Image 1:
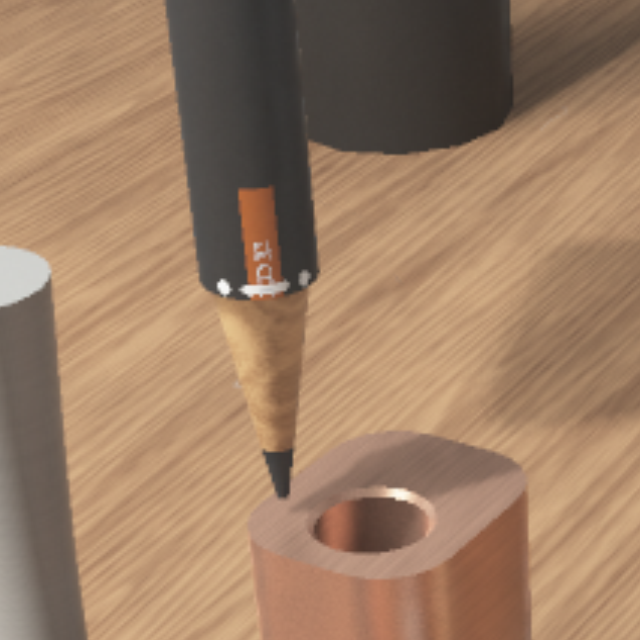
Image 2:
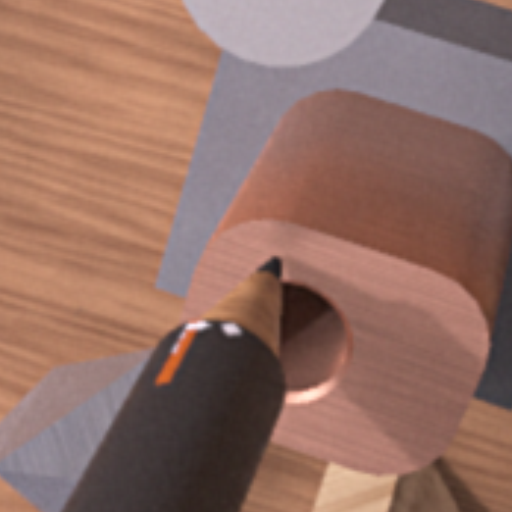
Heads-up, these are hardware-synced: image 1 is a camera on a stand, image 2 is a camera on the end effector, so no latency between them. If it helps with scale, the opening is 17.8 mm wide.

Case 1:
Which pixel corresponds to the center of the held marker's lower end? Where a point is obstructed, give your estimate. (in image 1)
(283, 496)
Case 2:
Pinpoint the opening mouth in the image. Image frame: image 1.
(371, 519)
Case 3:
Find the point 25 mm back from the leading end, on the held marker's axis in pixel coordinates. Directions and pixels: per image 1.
(267, 345)
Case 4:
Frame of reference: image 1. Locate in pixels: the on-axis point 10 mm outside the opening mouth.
(366, 461)
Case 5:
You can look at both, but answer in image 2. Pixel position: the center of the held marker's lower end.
(275, 261)
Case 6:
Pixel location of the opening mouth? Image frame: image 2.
(283, 341)
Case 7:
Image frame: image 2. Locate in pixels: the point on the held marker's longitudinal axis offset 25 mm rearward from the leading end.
(236, 342)
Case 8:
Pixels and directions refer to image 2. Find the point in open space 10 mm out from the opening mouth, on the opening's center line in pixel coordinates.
(269, 374)
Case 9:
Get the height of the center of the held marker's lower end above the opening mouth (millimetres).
2.7
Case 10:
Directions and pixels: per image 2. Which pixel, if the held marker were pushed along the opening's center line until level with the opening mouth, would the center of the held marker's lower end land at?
(279, 253)
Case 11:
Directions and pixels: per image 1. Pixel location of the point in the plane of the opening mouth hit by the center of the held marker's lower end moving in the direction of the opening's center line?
(284, 512)
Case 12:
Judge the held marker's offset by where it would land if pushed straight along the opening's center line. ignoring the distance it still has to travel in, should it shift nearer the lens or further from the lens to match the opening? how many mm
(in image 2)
further from the lens, 12.5 mm
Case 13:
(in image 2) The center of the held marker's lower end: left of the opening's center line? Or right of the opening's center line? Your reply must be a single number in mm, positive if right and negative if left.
-5.7
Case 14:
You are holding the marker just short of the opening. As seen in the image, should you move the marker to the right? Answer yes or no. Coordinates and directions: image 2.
Yes
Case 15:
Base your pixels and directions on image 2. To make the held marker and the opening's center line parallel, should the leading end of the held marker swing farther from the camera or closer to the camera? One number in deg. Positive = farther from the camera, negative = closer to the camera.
0
